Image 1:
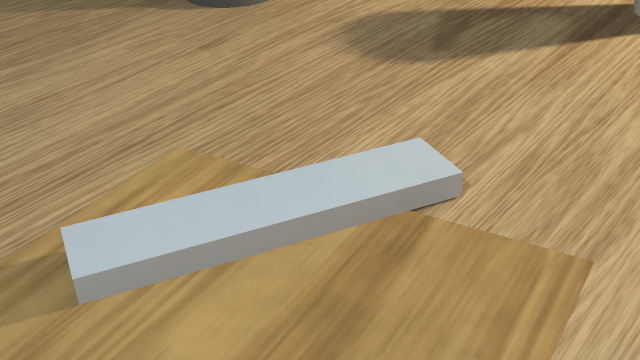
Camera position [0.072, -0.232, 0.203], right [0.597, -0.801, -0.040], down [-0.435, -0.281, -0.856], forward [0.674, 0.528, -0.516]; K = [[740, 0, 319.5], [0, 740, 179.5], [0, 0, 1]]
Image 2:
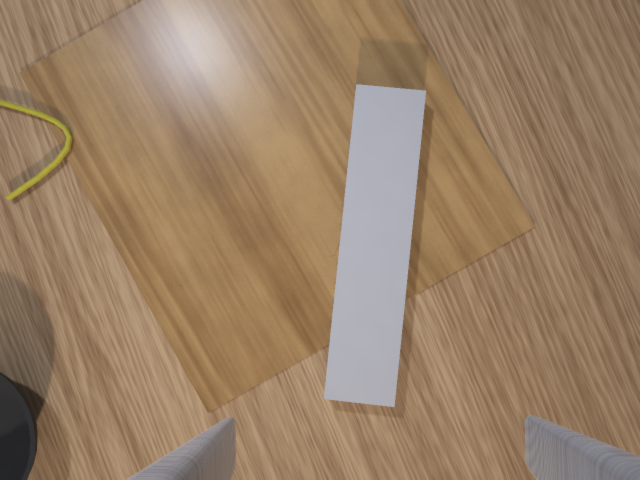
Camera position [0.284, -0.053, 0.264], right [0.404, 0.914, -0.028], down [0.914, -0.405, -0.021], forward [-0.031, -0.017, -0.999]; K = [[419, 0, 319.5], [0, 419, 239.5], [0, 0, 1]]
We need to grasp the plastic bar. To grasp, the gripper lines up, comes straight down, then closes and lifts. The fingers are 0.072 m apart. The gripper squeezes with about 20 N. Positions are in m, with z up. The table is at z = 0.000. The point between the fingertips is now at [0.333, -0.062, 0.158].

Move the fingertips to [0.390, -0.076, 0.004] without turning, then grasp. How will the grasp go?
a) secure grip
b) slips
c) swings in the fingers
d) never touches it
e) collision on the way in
d

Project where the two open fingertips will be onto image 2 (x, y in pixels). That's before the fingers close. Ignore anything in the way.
[309, 421] and [426, 420]

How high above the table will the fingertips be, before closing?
0.004 m
